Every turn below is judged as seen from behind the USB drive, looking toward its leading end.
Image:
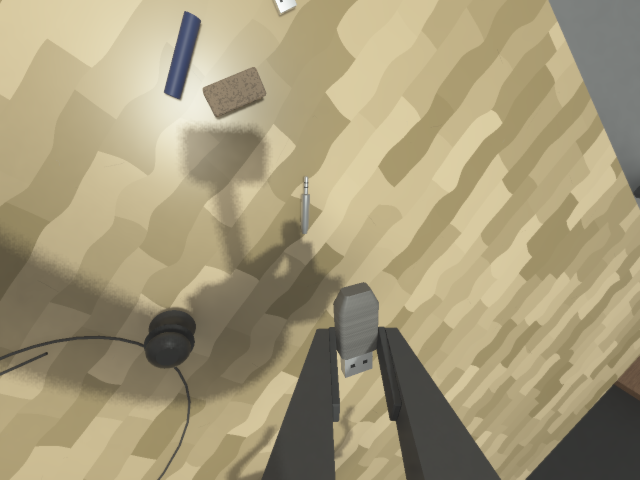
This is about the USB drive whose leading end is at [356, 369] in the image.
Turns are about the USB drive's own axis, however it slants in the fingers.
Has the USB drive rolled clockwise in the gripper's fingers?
no
